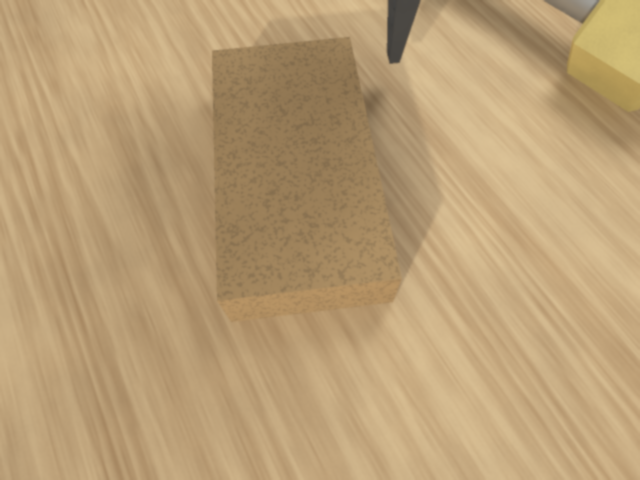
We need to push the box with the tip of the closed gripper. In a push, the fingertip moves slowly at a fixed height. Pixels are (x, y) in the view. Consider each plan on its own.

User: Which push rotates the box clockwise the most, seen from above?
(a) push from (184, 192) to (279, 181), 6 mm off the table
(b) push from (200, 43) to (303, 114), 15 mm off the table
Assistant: (b)
